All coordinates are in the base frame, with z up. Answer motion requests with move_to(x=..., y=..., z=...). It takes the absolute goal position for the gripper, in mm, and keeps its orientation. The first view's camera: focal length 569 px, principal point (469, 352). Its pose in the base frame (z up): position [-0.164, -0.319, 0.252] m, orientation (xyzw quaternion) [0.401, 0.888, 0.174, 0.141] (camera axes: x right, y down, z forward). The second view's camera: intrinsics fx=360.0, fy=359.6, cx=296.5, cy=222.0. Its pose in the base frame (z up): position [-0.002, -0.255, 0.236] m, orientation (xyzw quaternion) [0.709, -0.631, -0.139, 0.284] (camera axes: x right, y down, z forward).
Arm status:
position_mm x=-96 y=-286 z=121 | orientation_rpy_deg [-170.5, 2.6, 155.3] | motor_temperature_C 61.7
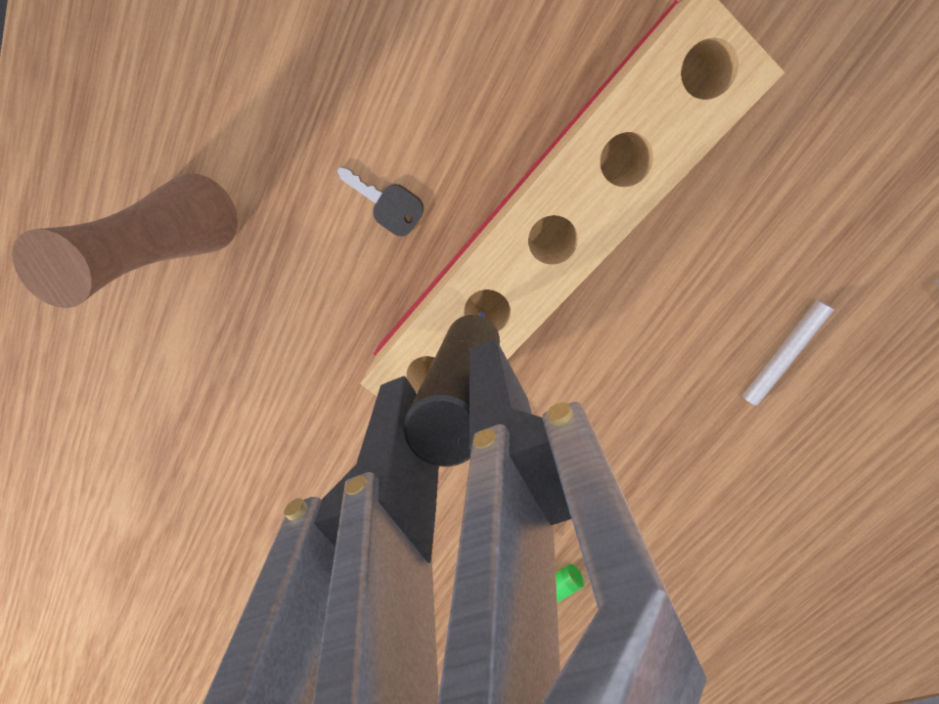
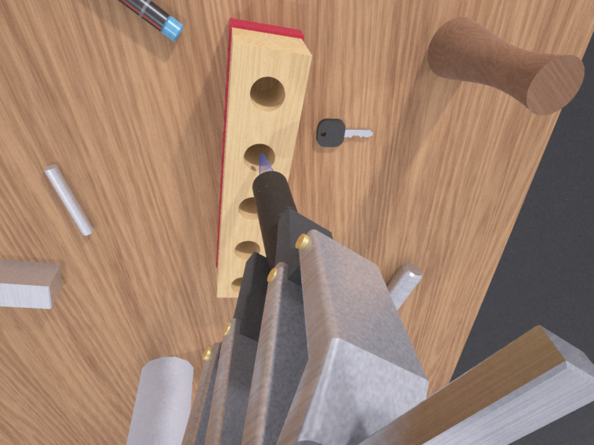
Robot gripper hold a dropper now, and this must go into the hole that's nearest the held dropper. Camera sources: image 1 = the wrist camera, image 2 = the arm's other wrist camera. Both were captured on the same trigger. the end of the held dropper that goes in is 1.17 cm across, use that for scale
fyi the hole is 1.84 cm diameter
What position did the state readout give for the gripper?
x=-96 y=-286 z=121

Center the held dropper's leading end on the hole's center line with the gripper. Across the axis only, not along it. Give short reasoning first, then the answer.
Now at x=-96 y=-286 z=121
Move by x=-2 y=1 z=0
x: -96 - 2 = -98
y: -286 + 1 = -285
z: 121 + 0 = 121
=> move_to(x=-98, y=-285, z=121)
